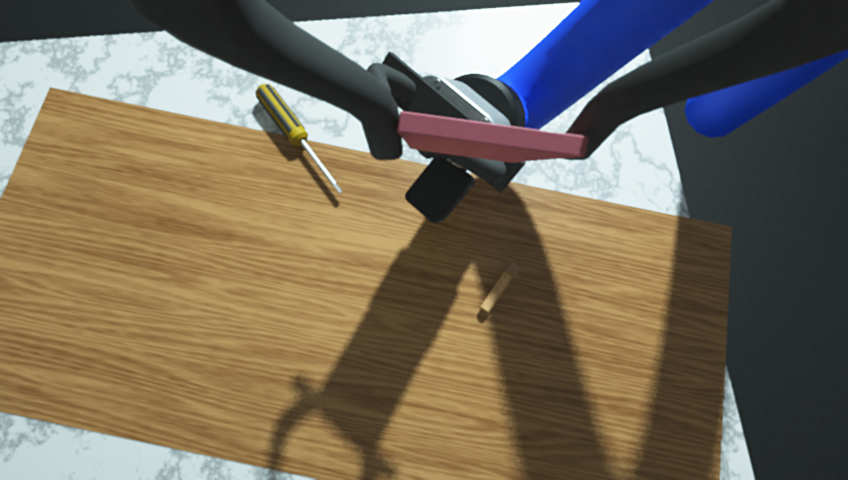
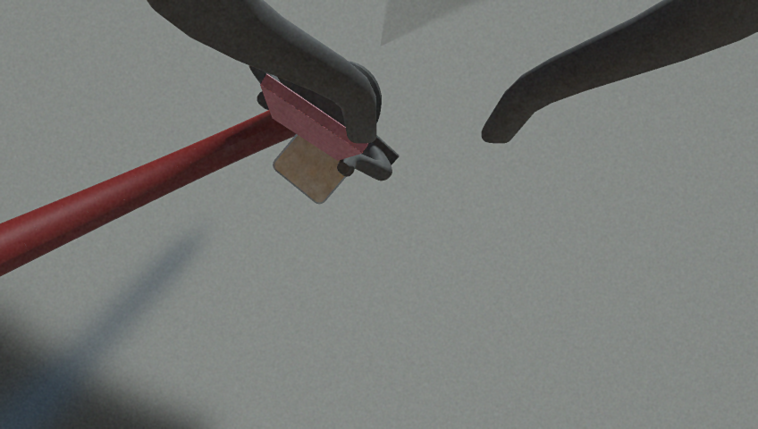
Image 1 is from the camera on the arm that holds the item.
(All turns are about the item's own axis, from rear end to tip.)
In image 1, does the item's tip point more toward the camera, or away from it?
away
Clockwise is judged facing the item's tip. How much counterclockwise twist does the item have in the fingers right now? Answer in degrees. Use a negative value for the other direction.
8
